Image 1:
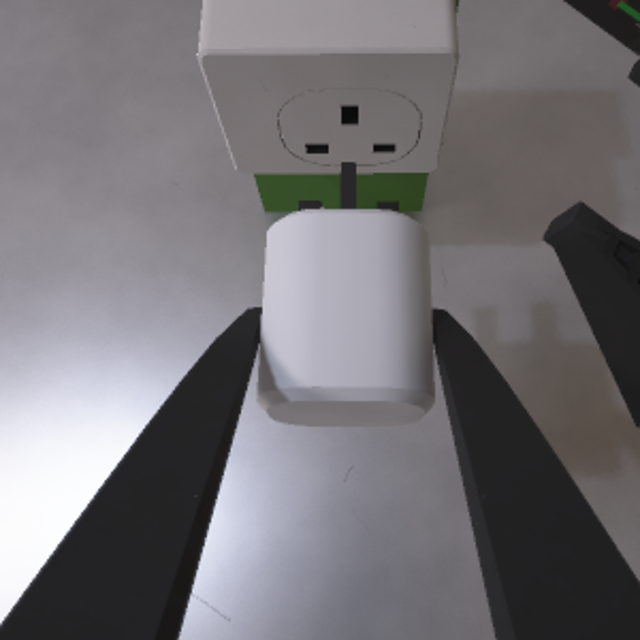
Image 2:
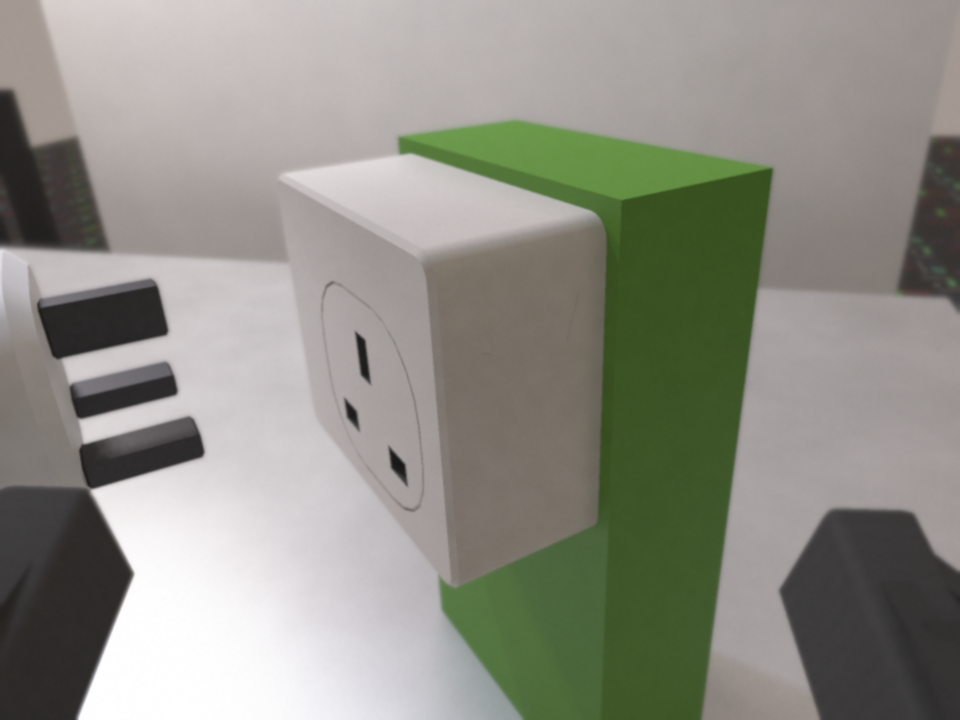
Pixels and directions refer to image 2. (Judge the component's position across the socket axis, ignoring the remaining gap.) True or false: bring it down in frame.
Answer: True
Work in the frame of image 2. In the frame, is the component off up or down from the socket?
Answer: up
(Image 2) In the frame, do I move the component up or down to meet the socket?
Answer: down
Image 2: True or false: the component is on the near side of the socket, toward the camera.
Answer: True
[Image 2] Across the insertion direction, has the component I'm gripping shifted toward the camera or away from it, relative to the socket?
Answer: It has shifted toward the camera.
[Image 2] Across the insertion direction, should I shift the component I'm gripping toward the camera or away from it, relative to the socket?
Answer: I should shift it away from the camera.
